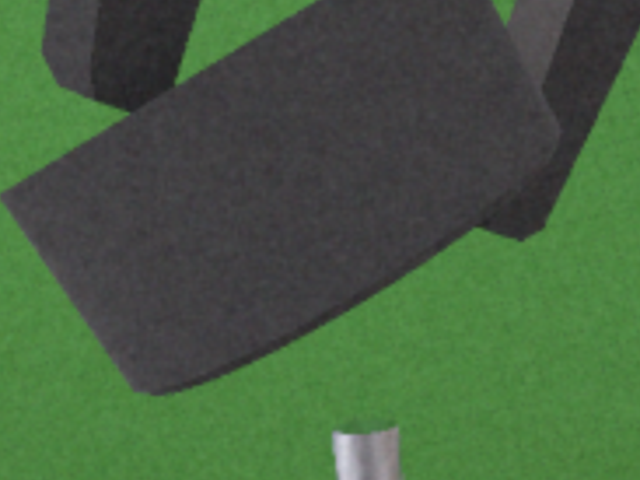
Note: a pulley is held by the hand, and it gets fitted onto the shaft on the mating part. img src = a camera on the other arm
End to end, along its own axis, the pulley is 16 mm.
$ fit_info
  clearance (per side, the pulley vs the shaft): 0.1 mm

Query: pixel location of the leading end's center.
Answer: [349, 262]
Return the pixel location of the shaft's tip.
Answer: [365, 426]
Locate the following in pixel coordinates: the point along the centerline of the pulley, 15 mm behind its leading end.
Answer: [232, 72]
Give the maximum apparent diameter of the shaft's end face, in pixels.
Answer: 66 px
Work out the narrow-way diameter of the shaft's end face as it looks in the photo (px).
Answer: 15 px
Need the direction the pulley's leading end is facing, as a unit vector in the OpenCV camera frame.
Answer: [0.49, 0.81, 0.33]
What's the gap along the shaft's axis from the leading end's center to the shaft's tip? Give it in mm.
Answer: 12 mm
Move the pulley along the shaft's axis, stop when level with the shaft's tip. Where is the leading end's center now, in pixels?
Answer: [364, 426]
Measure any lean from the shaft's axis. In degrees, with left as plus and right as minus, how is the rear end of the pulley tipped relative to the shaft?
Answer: +26°
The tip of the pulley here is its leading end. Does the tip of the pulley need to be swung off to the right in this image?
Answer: No.
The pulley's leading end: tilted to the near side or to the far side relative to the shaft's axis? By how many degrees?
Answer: Far side, 2°
